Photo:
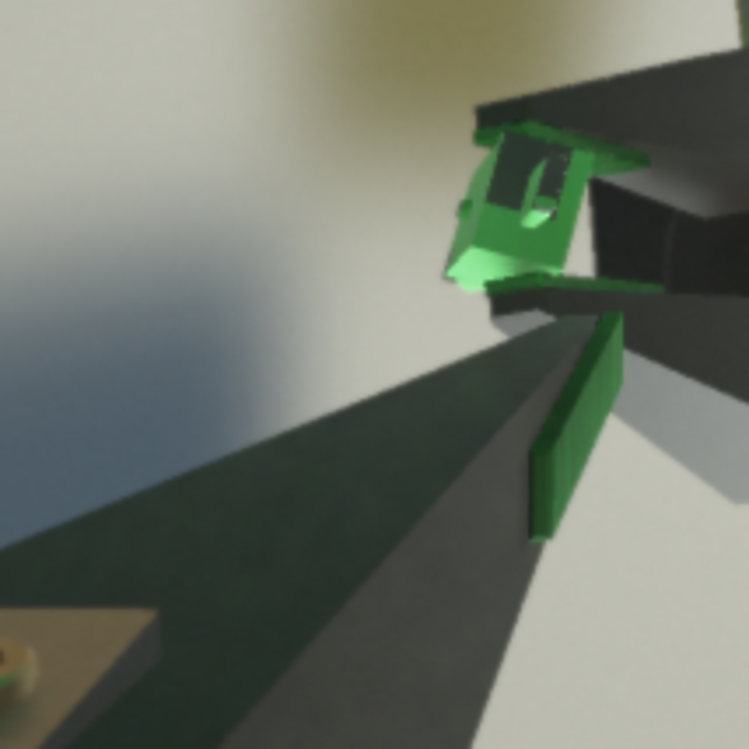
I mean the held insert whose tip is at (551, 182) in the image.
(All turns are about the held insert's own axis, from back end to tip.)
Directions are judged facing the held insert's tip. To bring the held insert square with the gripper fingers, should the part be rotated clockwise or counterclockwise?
Counterclockwise
